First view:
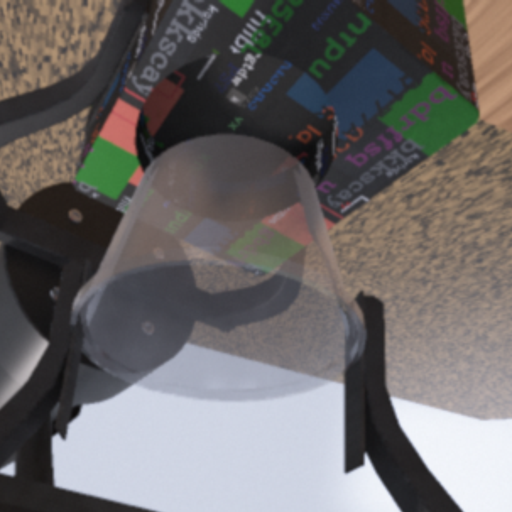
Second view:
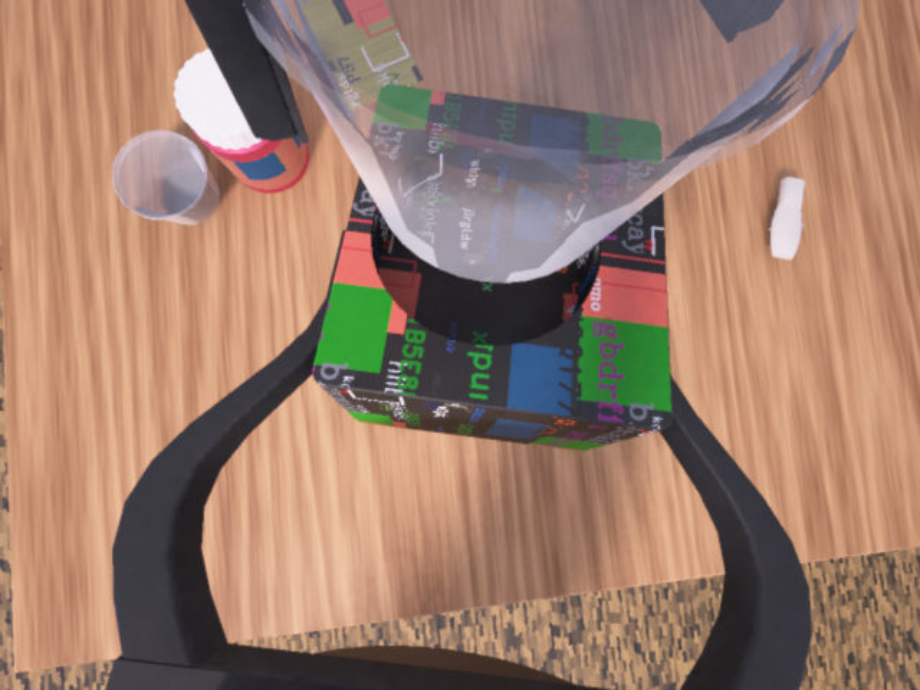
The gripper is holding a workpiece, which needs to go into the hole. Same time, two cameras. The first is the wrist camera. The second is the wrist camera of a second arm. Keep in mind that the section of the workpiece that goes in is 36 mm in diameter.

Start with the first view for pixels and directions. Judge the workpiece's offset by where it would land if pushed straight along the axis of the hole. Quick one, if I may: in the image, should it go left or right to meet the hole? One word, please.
right
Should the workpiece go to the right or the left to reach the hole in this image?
The right
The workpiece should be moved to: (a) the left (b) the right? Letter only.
b
